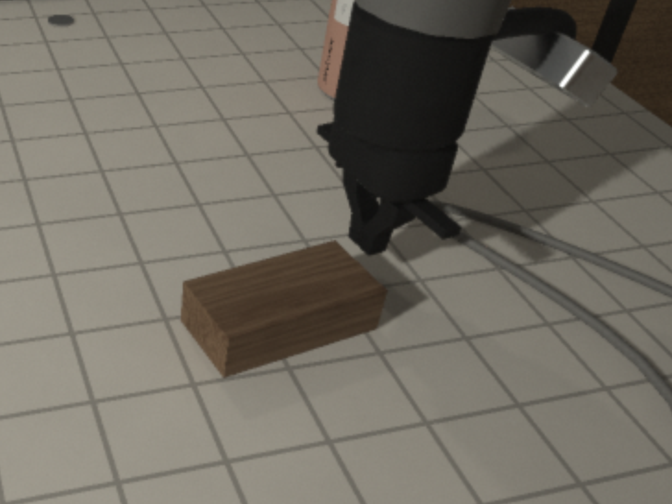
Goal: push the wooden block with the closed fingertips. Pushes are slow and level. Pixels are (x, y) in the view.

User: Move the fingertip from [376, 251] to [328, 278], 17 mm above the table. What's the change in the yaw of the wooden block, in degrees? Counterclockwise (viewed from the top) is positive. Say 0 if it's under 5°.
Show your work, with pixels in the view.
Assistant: In the view, it goes mostly left.
The center of mass is at [282, 305].
The push's line passes through the center of mass.
Pushing left, through the center of mass, slides it with almost no turn.
Answer: 0
